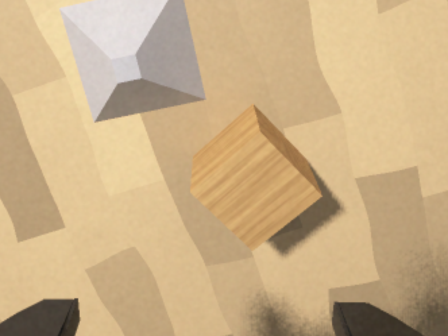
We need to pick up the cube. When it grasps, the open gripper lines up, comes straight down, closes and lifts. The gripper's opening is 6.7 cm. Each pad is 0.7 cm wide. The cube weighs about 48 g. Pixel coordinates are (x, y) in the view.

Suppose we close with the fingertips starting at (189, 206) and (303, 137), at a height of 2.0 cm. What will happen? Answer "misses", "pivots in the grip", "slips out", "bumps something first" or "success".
success
